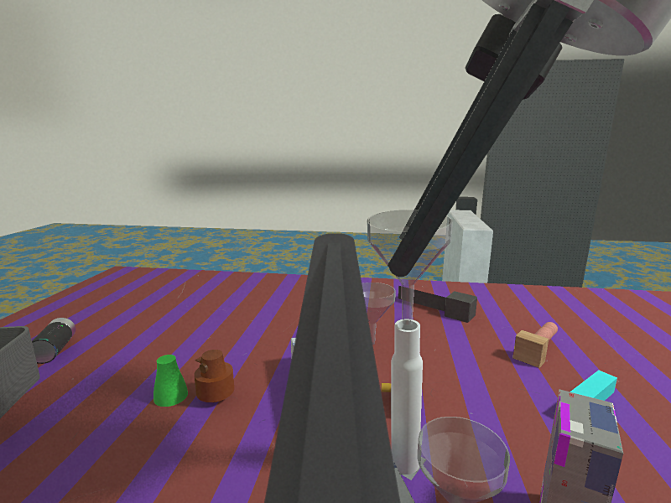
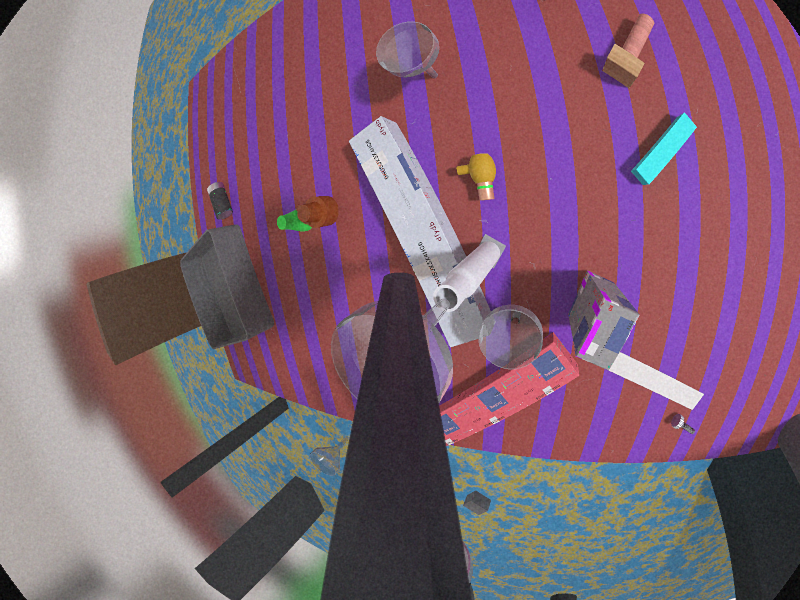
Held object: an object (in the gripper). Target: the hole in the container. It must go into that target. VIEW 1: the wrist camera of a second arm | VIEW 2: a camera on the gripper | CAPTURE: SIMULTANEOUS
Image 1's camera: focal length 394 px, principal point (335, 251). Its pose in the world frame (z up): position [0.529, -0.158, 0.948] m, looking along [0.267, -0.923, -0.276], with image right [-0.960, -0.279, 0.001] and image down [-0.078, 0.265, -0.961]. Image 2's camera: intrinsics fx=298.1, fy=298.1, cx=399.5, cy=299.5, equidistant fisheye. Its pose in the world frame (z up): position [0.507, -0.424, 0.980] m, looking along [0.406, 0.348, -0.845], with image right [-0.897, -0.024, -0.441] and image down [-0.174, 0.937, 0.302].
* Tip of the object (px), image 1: (407, 322)
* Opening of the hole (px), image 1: (407, 325)
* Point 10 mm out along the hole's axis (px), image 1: (407, 310)
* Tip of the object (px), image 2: (444, 303)
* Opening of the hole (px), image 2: (446, 298)
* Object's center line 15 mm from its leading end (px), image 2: (433, 316)
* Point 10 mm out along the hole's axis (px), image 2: (439, 306)
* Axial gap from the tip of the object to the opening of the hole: 0.0029 m
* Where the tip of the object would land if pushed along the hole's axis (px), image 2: (446, 301)
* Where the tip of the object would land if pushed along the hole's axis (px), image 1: (407, 326)
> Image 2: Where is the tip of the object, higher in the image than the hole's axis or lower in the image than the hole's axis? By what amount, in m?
0.0018 m lower
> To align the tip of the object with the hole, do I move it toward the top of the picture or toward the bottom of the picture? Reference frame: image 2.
Up
